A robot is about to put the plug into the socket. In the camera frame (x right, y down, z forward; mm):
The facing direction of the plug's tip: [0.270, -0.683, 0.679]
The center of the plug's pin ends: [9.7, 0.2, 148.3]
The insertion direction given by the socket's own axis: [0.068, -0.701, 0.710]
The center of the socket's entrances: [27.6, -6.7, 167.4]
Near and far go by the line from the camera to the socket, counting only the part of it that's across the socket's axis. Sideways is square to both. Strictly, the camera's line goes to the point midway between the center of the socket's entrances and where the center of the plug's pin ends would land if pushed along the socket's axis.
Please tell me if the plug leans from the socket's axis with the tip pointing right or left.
right

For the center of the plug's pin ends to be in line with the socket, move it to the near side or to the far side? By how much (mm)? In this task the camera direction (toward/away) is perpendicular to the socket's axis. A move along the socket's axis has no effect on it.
far side, 10.2 mm

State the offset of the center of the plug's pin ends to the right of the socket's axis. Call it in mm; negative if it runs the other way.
-15.7
